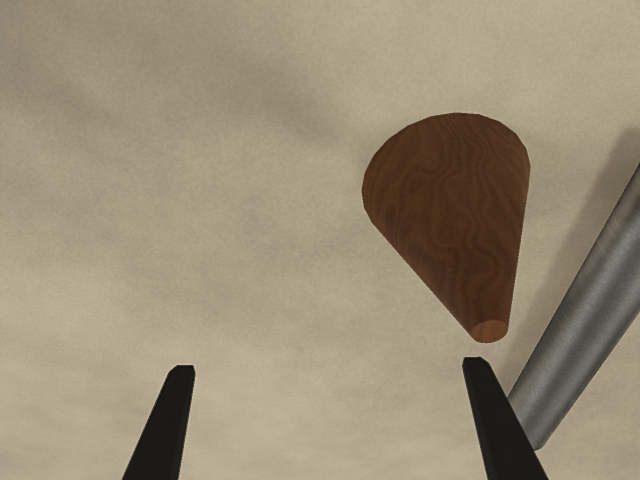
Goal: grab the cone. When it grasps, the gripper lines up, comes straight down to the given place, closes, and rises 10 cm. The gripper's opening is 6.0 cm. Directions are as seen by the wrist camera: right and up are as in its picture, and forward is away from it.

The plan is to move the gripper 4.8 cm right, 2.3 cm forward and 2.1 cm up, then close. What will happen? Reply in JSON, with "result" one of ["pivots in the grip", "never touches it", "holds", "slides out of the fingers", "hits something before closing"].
{"result": "holds"}
